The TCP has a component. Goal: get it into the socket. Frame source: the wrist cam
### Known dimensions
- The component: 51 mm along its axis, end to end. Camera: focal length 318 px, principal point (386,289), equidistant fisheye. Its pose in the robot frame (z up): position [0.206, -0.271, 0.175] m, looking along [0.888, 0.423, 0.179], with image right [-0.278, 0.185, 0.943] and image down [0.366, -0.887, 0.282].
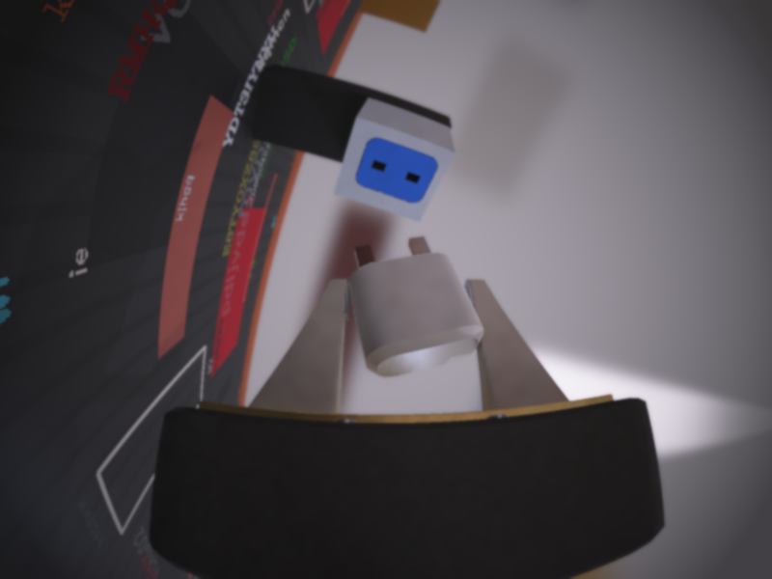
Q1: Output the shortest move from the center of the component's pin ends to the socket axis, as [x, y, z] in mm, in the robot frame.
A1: [8.4, -2.5, -0.2]

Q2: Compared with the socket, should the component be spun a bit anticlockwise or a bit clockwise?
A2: clockwise

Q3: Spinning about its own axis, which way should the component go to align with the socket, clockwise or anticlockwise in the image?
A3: It should go clockwise.

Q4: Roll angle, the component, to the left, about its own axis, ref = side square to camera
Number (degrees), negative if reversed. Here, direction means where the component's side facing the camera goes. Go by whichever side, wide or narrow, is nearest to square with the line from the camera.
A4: -15

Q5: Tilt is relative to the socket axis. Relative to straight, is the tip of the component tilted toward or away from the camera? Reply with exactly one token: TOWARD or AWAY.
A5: TOWARD

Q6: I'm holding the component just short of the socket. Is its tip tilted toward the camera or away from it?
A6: Toward the camera.

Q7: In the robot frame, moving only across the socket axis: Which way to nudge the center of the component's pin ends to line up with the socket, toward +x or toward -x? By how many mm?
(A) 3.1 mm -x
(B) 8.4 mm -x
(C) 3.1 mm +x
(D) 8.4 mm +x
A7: D

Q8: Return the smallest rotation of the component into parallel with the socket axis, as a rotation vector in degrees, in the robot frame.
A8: [19, -6, 2]

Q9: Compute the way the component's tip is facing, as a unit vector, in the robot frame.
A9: [0.30, 0.89, -0.34]

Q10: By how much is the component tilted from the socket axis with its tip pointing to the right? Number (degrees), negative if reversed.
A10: -20

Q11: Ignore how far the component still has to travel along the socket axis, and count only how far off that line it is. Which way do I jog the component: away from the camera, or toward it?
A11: away

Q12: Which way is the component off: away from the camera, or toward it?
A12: toward

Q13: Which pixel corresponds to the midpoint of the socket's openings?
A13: (395,171)

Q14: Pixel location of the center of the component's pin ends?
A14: (389,243)

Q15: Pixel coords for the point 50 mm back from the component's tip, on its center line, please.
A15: (428,356)

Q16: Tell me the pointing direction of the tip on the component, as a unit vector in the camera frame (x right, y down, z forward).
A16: [-0.24, -0.78, 0.58]

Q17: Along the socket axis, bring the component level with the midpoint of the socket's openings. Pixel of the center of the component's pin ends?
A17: (401,160)

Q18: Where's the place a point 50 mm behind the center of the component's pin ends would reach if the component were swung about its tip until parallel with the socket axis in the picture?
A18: (374,353)
